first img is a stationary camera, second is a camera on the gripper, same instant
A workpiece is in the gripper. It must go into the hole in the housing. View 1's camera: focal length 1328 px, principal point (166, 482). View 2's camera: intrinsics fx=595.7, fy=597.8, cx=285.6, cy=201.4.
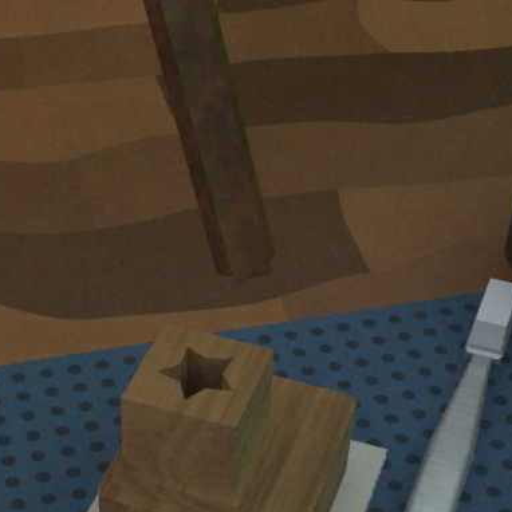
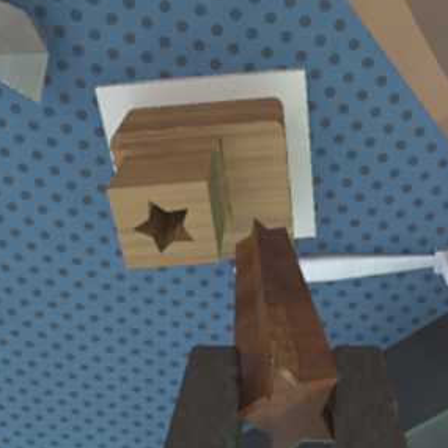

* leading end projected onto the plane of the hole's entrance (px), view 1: (246, 301)
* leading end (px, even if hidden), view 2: (263, 242)
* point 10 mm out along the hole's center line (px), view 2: (159, 245)
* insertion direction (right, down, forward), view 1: [-0.01, 0.69, 0.72]
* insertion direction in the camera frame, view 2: [-0.02, -0.48, 0.88]
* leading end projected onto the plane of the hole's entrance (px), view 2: (264, 225)
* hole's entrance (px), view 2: (165, 227)
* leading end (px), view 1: (248, 270)
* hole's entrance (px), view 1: (199, 373)
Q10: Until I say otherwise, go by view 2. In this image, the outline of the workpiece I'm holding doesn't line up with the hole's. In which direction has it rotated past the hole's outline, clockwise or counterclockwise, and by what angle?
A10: Clockwise, 5°.
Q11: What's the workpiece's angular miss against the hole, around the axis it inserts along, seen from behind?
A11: 5 degrees clockwise
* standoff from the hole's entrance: 0.0093 m
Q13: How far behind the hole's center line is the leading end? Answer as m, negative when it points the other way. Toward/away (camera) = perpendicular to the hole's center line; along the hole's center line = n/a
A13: -0.0062
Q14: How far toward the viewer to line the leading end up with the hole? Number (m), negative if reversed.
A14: -0.0062
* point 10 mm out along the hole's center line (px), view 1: (200, 339)
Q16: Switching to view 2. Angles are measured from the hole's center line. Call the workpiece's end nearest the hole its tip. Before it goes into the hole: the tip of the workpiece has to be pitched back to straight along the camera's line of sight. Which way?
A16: Toward the lens
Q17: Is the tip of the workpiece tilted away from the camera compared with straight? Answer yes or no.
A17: yes
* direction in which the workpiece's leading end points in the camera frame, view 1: [0.26, 0.80, 0.55]
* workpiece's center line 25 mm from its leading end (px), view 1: (224, 173)
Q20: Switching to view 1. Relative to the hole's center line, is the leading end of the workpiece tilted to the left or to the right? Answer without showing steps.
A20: right
